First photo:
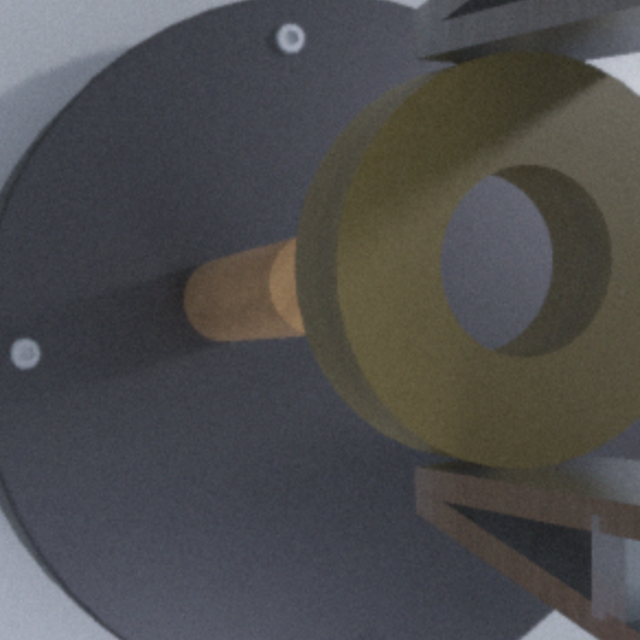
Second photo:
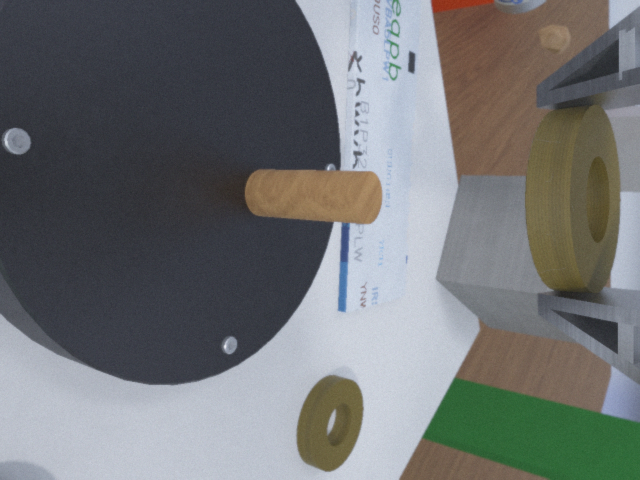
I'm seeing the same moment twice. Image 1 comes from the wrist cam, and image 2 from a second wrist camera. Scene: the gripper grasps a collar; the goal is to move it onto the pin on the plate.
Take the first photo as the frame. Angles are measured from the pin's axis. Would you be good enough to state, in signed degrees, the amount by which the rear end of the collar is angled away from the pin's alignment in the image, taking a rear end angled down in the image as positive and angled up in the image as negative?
+5°
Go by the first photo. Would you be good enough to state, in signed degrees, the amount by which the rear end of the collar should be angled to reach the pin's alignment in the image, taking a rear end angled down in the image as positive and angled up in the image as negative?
-5°
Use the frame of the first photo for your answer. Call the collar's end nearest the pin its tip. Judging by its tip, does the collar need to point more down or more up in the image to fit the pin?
down
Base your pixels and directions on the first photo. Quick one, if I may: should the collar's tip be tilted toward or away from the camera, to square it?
Away
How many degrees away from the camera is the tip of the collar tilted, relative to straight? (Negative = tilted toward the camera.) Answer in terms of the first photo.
-4°
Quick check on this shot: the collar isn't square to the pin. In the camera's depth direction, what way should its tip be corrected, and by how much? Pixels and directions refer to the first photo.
Away from the camera, 4°
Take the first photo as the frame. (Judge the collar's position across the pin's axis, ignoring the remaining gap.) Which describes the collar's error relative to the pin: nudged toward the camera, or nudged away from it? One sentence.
It's nudged toward the camera.
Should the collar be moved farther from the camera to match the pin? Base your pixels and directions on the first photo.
Yes
